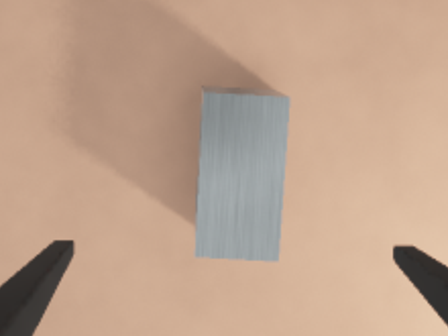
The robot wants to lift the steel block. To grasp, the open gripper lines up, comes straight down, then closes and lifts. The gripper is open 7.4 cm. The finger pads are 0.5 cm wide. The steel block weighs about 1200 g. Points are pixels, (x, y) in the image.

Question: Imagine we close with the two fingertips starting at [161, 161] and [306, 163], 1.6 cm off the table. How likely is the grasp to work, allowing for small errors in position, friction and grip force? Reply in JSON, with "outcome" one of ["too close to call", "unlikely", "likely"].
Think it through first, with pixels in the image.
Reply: Way in: clear.
The fingers overlap it by 3.4 cm from their tips.
Width at the pads: 3.8 cm
Once gripped, the pads press on it head-on.
Weight: about 1200 g
Center of mass: [237, 167], 0.2 cm horizontally from the middle of where it's gripped
The pads can hold that.
Answer: {"outcome": "likely"}
